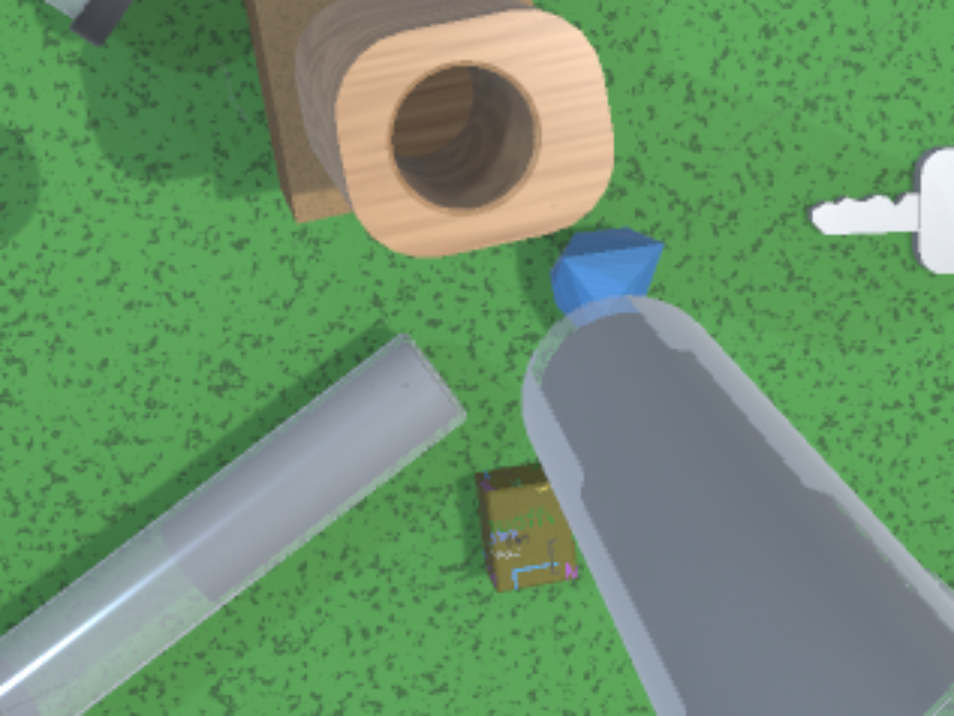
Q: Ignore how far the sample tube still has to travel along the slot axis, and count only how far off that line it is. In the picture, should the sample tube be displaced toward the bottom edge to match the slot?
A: No
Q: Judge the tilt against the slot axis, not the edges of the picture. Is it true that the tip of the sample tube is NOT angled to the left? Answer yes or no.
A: yes
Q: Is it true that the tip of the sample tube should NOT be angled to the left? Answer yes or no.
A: no
